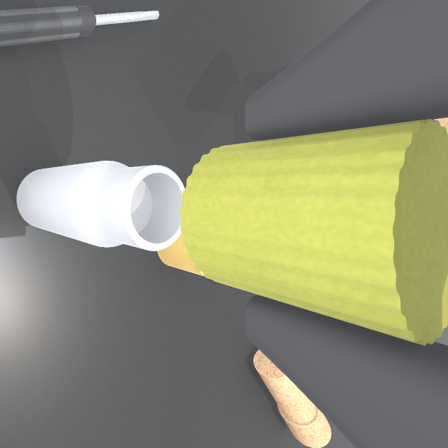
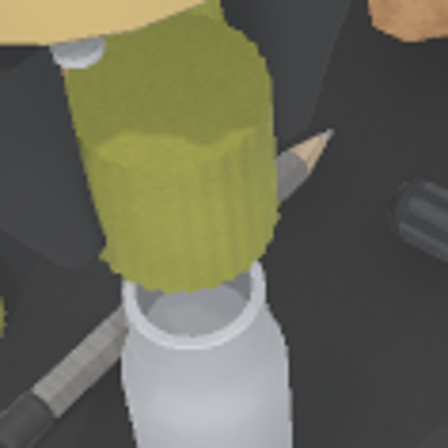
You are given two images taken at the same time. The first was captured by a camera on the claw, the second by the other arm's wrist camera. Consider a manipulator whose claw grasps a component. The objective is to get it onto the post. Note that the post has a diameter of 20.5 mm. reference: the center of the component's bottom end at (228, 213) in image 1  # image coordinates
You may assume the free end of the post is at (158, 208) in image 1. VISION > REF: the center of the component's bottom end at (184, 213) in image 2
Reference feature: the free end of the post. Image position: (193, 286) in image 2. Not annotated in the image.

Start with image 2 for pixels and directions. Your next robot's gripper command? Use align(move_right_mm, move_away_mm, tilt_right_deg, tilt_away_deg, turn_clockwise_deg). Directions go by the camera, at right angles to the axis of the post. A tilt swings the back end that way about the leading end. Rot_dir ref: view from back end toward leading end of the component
align(-0.1, 0.2, 0, 0, 0)
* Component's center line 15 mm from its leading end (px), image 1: (320, 221)
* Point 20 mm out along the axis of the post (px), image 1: (235, 214)
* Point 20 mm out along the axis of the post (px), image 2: (182, 205)
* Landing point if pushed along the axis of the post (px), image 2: (194, 287)
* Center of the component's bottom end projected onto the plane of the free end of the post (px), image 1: (159, 207)
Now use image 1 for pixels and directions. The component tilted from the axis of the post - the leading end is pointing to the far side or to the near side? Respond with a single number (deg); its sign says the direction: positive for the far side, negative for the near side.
0
